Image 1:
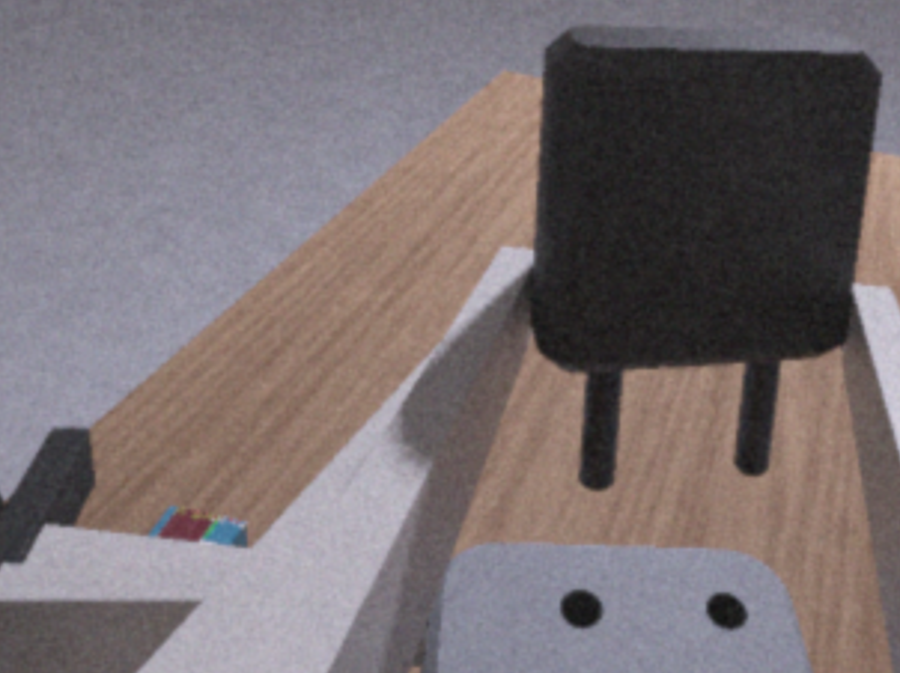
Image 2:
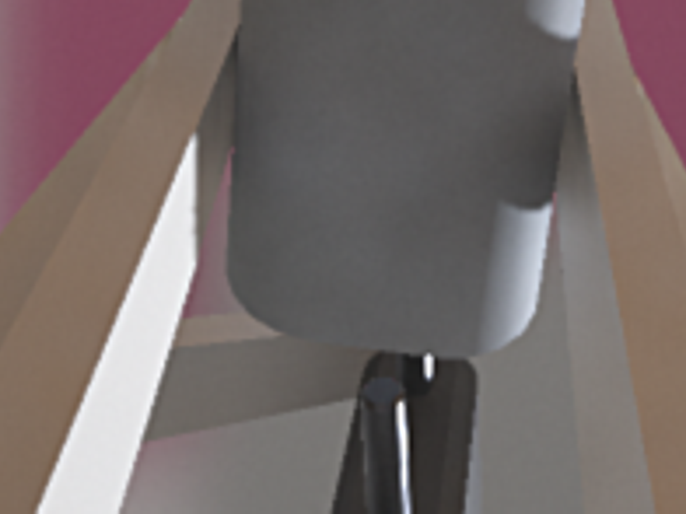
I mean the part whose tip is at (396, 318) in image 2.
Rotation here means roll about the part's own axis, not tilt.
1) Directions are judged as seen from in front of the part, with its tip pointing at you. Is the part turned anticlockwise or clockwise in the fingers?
Clockwise
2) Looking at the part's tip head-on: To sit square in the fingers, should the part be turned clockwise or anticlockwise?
Anticlockwise
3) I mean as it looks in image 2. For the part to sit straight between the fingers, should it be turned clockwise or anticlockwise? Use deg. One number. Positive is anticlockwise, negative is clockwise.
17.7
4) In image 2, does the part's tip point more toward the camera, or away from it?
Toward
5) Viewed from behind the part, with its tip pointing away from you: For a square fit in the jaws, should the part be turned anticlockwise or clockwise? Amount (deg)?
17.7° clockwise
